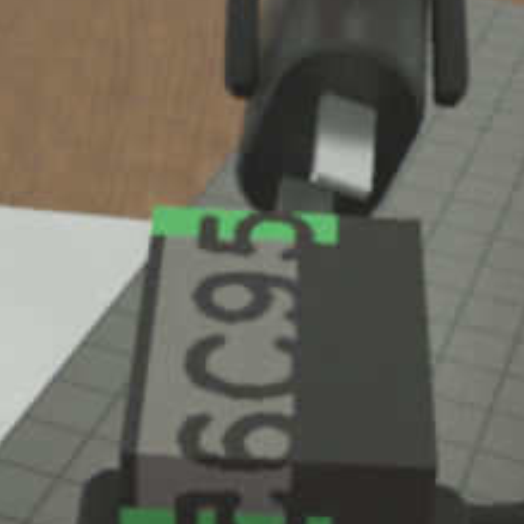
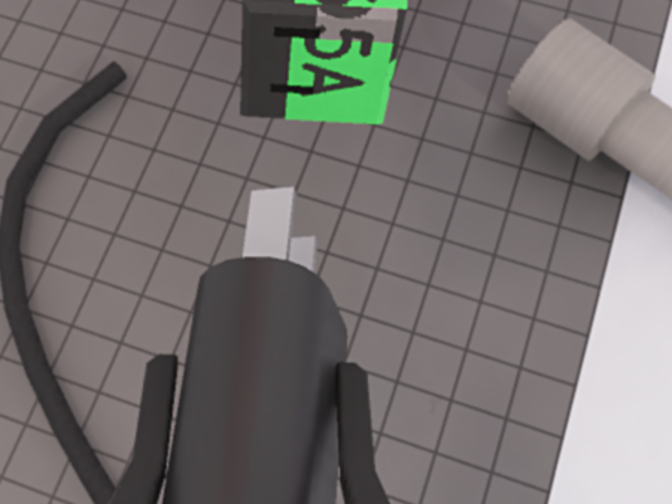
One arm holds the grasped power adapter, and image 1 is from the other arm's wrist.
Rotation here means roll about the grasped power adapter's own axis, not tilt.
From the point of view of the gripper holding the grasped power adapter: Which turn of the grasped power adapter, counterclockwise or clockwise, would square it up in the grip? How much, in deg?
clockwise, 18 degrees
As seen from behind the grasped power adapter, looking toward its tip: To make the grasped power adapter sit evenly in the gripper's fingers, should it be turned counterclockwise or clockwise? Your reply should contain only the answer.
clockwise
